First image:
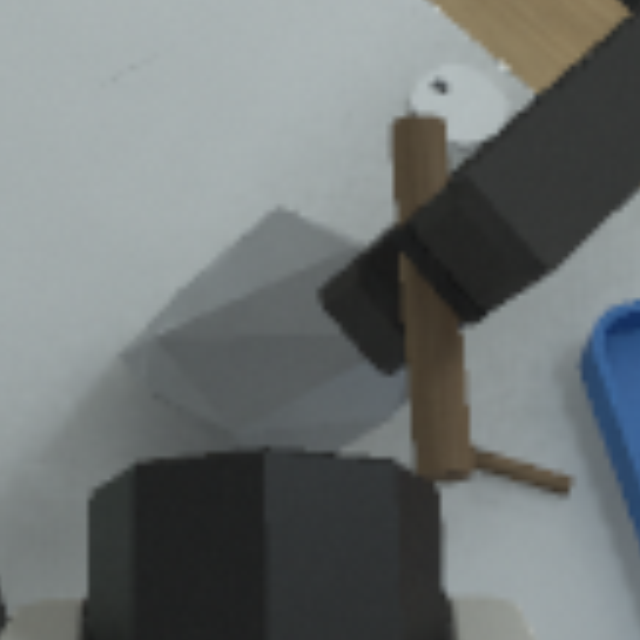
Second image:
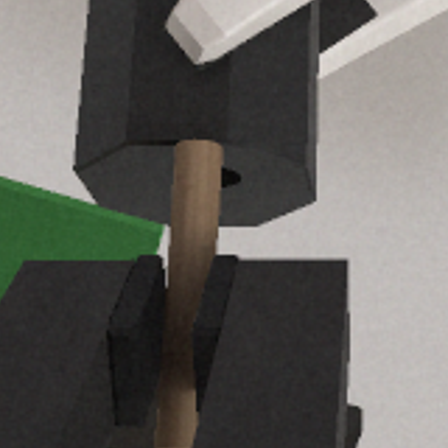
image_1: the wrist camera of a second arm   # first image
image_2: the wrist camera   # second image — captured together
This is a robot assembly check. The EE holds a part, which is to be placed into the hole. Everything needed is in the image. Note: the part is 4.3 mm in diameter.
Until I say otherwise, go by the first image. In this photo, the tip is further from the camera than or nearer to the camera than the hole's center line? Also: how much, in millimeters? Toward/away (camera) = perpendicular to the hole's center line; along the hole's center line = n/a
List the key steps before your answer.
The first image: tip at [444, 477], hole at [316, 484]
The second image: tip at [199, 147], hole at [213, 177]
Let g be the gap along the axis, d the offset away from the first image's camera, and s the offset to the right in the first image
s ≈ 9.3 mm
In the first image it looks 0.3 mm out along the axis: 0.98 g - 0.22 d + 0.01 s = 0.3
In the second image it looks -1.5 mm across the axis (right is positive): -0.97 d + 0.26 s = -1.5
Solving: g = 1.1 mm, d = 4.0 mm
So: 4.0 mm further
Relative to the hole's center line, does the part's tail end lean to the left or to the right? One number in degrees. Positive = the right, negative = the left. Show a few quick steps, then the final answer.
Tip at [444, 477]
20 mm back along its center line: [424, 221]
If it were straight, that would be at [435, 221]
The difference has a component of 10.6 px to the left
At about 13.07 px/mm, that's 10.6 / 13.07 = 0.8 mm
Its tail end leans asin(0.8 / 20) = 2° that way, so its tip points to the right
So: -2
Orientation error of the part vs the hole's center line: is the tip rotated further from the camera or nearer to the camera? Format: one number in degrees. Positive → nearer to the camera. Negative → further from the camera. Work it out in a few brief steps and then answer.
Tip at [444, 477]
20 mm back along its center line: [424, 221]
If it were straight, that would be at [435, 221]
The difference has a component of 0.3 px nearer to the camera
At about 4.38 px/mm, that's 0.3 / 4.38 = 0.1 mm
Its tail end leans asin(0.1 / 20) = 0° that way
So: 0
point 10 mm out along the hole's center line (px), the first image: [314, 349]
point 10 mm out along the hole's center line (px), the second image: [209, 272]
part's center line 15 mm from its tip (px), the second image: [189, 305]
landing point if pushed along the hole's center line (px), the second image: [199, 136]
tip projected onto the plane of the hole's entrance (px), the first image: [445, 493]
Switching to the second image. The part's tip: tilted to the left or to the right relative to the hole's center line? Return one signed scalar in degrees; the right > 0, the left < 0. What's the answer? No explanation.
0
